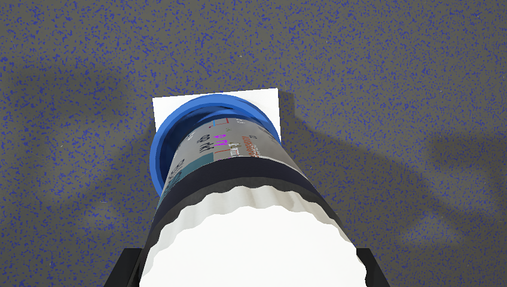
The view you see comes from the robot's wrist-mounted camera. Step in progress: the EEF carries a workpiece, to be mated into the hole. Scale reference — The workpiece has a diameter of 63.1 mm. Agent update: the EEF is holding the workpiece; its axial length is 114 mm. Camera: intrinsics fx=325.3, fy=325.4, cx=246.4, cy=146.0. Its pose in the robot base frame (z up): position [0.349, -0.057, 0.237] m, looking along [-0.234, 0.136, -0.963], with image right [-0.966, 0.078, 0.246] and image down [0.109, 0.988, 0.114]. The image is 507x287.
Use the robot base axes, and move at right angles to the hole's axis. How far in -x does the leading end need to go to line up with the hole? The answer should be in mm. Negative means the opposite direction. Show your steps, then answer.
Move right ≈ -7.5 mm, along [-0.97, 0.08, 0.24]
Move down in the image ≈ 0.0 mm, along [0.08, 1.00, -0.02]
x: -7.5 × -0.97 + 0.0 × 0.08 = 7.3 mm
Answer: -7.3
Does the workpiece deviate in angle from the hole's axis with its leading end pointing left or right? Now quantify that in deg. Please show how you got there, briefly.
Leading end at (228, 166)
50 mm back along its center line: (235, 203)
If it were straight, that would be at (222, 188)
The difference has a component of 12.6 px right
At about 2.29 px/mm, that's 12.6 / 2.29 = 5.5 mm
Its back end leans asin(5.5 / 50) = 6° that way, so its leading end points left
Answer: left, 6 degrees
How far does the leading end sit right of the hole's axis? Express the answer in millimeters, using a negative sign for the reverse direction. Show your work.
Leading end at (228, 166), hole at (216, 164)
Gap along the axis ≈ 6.3 mm
Pushed straight in, it lands at (228, 164)
Its miss has a component of 12.4 px right
Scale that way ≈ 1.65 px/mm
Offset = 12.4 / 1.65 = 7.5 mm
Answer: 7.5
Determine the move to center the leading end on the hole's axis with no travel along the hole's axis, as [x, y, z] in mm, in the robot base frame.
[7.2, -0.6, -1.8]
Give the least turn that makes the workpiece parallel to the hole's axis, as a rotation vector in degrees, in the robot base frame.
[8, 6, -2]
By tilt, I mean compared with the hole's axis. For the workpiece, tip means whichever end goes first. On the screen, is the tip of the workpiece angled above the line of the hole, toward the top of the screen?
Yes
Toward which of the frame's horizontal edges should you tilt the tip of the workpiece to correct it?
Toward the bottom edge
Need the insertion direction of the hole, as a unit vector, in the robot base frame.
[-0.24, 0.00, -0.97]
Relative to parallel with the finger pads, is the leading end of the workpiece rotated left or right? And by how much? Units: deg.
left, 7 degrees
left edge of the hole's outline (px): (158, 164)
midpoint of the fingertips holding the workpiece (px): (246, 259)
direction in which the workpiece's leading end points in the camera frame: [-0.12, -0.27, 0.96]
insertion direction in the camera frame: [-0.01, -0.14, 0.99]
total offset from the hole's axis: 7.5 mm
